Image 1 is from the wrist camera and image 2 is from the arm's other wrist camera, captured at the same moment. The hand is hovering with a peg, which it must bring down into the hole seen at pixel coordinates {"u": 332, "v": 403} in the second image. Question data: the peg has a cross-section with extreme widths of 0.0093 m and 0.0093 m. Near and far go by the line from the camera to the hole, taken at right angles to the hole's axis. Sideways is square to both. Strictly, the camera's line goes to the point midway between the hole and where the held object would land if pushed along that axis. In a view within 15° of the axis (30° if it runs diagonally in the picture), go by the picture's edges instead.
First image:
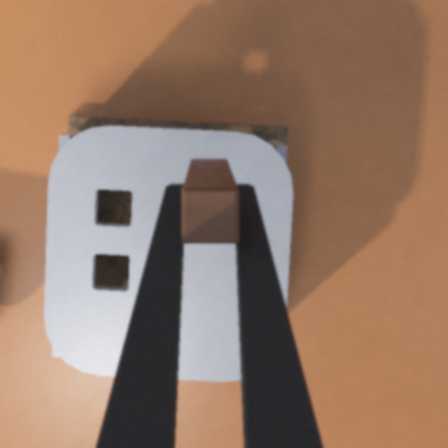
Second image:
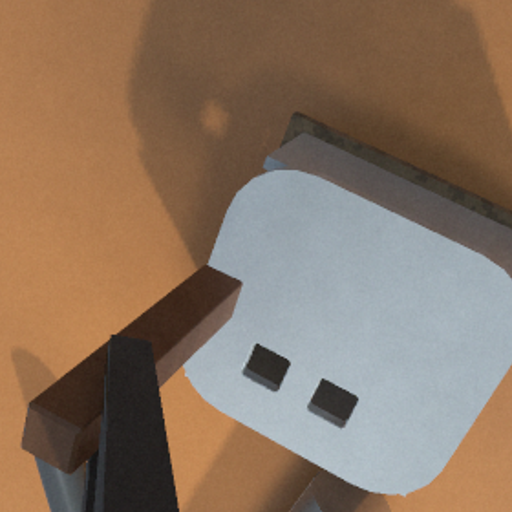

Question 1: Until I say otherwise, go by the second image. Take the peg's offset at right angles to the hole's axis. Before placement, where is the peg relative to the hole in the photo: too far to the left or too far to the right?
It's too far to the left.
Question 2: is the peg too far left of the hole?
yes
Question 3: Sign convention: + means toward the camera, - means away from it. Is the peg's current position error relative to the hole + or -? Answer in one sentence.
The error is +.
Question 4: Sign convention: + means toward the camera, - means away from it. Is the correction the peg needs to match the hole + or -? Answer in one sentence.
The correction is -.
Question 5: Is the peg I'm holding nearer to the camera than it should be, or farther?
It's nearer than it should be.
